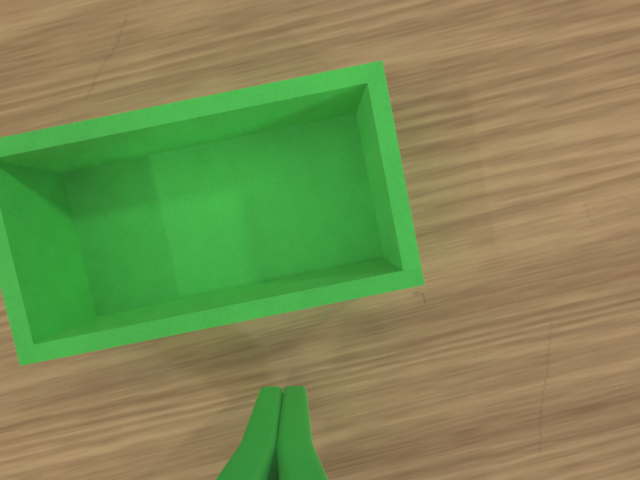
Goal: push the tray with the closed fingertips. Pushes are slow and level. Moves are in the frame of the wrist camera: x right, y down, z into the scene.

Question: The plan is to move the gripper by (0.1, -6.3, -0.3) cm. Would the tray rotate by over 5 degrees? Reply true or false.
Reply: true

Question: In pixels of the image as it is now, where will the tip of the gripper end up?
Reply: (286, 179)

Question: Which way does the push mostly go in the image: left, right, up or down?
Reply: up
